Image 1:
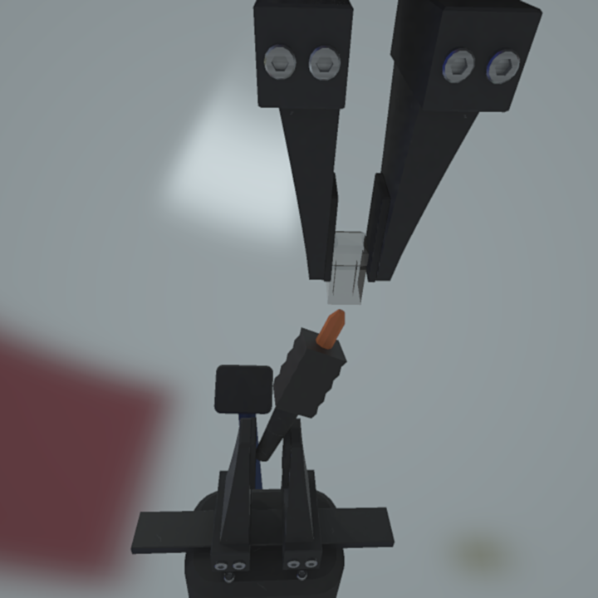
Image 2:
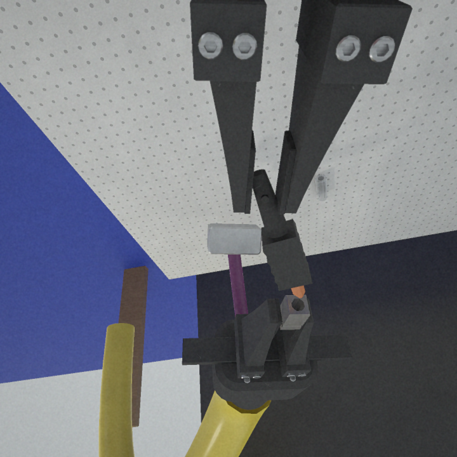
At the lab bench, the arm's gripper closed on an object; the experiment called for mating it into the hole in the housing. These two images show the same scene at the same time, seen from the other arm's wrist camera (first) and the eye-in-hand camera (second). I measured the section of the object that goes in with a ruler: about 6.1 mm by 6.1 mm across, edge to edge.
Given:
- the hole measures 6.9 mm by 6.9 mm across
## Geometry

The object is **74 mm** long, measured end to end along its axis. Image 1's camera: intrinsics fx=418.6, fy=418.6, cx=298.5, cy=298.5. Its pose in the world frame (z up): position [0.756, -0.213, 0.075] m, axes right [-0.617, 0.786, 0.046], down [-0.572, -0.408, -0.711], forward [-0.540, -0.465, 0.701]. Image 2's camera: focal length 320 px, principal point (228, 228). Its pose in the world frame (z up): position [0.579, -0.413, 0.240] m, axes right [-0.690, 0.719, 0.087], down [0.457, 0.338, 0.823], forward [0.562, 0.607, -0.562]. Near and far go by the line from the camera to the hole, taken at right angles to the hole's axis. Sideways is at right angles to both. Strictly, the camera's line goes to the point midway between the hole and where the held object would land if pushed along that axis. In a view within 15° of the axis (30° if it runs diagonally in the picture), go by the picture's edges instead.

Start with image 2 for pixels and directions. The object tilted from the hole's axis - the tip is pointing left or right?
Right
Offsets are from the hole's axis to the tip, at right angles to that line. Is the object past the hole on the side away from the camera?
Yes
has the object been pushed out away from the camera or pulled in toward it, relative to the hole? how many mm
pushed out away from the camera, 2 mm
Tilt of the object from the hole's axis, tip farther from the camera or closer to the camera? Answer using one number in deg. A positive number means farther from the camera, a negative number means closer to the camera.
-1
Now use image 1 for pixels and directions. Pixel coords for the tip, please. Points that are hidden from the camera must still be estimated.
(341, 310)
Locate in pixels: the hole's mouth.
(342, 294)
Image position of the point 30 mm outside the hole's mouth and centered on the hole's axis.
(336, 349)
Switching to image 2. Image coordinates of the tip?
(300, 296)
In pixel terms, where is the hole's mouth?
(297, 304)
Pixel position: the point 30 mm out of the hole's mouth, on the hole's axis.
(314, 277)
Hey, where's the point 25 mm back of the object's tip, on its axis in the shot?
(288, 261)
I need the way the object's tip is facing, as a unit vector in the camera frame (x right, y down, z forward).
[0.35, 0.78, 0.52]
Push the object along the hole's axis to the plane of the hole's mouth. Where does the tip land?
(297, 301)
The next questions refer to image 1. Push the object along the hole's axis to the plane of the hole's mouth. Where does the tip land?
(343, 298)
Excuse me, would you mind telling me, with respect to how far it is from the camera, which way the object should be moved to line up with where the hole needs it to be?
Farther from the camera
